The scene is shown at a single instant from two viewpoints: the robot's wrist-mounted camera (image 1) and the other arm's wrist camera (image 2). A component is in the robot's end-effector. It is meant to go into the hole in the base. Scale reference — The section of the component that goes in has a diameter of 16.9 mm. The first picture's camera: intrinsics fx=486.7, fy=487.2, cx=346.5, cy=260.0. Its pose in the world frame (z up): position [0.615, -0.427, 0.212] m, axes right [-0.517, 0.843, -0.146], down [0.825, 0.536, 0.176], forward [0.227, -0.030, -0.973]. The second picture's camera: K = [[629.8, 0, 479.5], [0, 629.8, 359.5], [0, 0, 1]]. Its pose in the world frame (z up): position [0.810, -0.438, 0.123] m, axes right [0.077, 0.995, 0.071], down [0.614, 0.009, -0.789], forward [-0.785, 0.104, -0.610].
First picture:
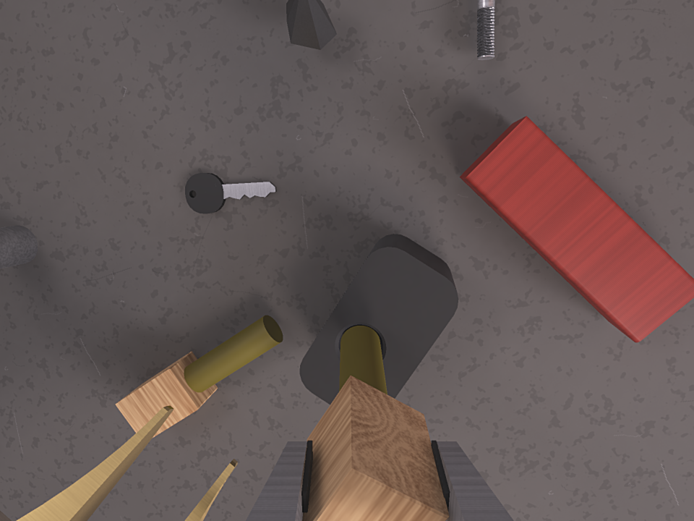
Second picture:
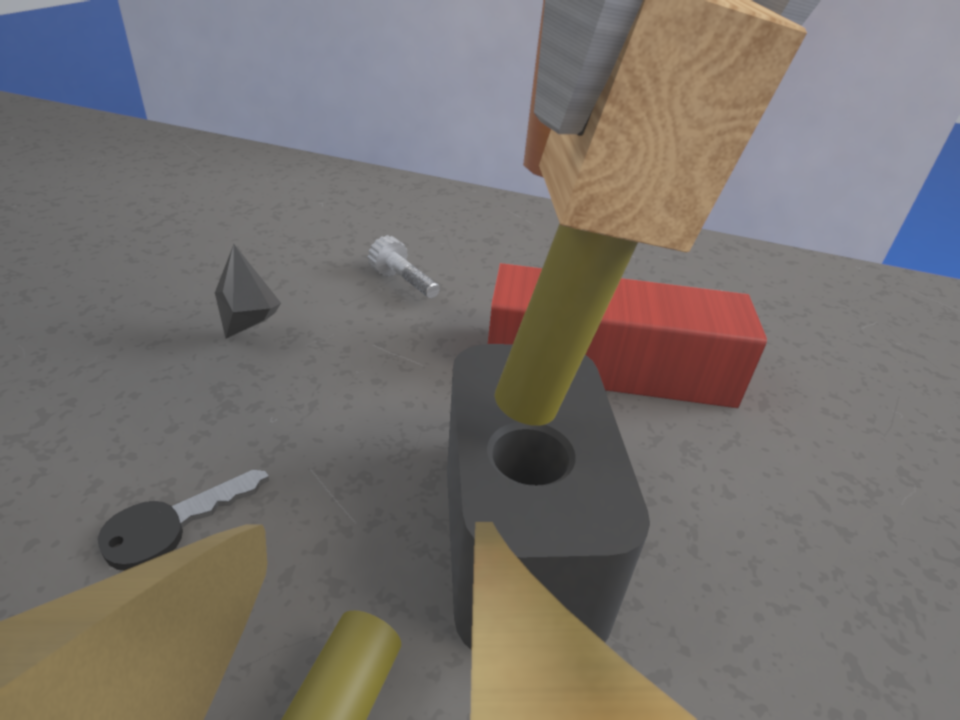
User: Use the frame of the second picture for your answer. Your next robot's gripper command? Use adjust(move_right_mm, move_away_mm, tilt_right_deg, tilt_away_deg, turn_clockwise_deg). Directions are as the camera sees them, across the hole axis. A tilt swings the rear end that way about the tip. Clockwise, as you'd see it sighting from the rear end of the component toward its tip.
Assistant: adjust(3.5, -5.4, -11, -1, 0)
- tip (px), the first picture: (360, 343)
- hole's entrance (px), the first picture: (360, 347)
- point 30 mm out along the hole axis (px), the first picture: (351, 373)
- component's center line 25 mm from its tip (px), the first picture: (362, 374)
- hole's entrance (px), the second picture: (531, 452)
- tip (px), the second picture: (525, 401)
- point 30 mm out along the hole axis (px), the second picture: (546, 363)
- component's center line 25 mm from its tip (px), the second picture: (558, 326)
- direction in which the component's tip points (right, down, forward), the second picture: [-0.26, 0.75, 0.60]
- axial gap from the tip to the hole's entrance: 1.24 cm
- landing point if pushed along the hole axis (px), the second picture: (520, 435)
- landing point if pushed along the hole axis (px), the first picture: (363, 334)
